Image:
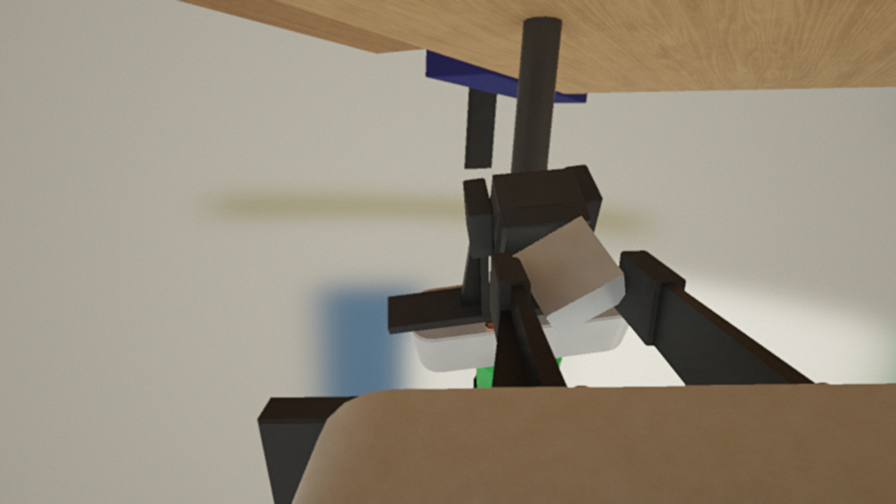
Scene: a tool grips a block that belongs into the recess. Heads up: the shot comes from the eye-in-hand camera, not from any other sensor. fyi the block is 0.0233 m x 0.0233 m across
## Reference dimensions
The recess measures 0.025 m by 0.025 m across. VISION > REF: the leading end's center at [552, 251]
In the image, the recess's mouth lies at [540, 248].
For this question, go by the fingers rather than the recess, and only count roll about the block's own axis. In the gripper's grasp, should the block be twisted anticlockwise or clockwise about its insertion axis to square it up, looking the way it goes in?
Clockwise

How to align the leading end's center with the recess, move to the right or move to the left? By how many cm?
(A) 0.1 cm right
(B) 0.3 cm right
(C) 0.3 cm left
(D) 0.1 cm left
C

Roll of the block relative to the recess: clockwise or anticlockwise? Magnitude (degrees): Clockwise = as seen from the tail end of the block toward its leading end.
23° anticlockwise

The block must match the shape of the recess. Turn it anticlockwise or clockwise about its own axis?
clockwise

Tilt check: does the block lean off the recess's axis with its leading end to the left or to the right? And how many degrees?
15° left

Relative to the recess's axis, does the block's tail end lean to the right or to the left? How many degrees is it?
15° right

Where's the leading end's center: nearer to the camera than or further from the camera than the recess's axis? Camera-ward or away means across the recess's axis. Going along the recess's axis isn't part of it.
nearer

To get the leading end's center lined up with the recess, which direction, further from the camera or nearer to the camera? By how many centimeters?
0.9 cm further
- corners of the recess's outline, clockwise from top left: [507, 230], [585, 223], [568, 264], [501, 270]
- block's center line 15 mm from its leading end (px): [577, 290]
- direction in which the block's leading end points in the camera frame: [-0.37, -0.77, 0.52]
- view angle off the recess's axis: 59°
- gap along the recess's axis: 0.8 cm
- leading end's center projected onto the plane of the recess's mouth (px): [546, 232]
